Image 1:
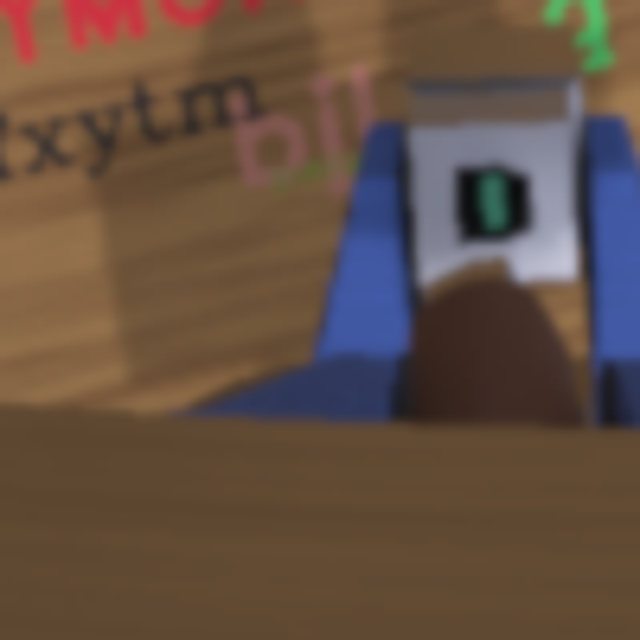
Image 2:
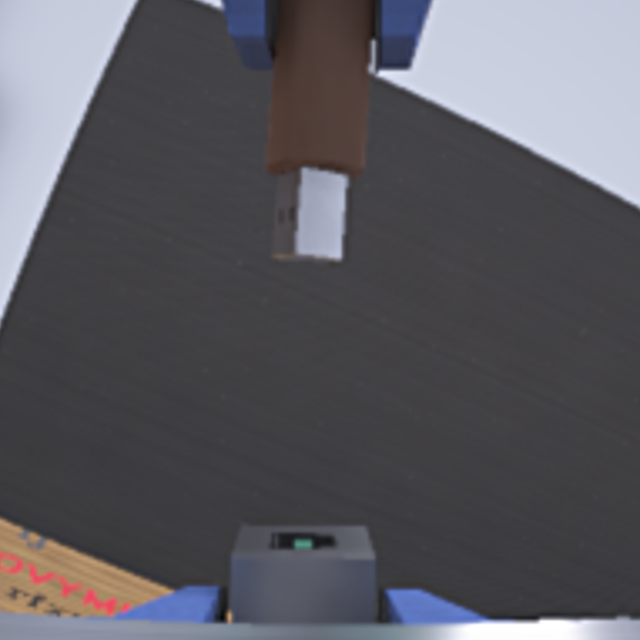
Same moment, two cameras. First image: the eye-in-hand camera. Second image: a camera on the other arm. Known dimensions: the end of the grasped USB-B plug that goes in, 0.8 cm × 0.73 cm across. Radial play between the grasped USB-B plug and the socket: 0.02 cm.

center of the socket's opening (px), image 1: (493, 204)
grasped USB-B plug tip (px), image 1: (484, 298)
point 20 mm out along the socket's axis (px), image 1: (490, 271)
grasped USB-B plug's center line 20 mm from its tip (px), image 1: (493, 395)
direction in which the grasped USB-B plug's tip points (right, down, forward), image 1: [-0.05, -0.22, 0.97]
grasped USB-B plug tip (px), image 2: (307, 259)
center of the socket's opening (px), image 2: (303, 541)
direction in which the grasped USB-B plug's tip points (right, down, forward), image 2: [-0.07, 1.00, 0.06]
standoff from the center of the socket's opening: 38 mm
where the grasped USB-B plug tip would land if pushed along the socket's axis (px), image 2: (303, 533)
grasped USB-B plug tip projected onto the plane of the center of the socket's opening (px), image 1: (492, 165)
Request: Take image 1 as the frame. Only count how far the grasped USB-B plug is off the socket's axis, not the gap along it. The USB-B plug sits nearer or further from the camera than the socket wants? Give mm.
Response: Nearer, 5 mm.
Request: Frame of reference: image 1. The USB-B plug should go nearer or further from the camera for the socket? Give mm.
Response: Further, 5 mm.
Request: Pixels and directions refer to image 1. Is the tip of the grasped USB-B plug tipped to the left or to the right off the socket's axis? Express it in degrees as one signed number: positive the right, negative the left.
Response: -3.2
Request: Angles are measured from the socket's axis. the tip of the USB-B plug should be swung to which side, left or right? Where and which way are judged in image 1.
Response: right
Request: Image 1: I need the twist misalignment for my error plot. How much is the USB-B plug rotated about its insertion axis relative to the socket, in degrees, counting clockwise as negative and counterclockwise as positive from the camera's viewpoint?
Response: 25.3°
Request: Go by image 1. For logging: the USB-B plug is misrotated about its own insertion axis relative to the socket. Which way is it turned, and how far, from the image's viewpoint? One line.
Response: counterclockwise 25.3 degrees
